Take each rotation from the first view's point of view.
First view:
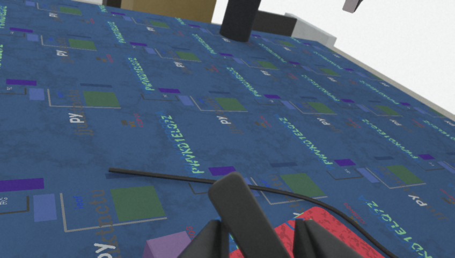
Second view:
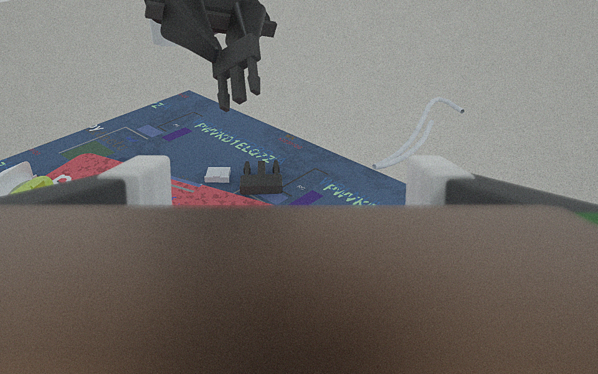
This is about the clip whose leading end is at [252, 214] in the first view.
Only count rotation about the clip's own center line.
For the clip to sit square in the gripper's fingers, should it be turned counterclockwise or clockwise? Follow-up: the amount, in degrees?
Clockwise, 31 degrees
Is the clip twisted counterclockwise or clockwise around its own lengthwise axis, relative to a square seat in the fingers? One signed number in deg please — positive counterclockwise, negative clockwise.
31
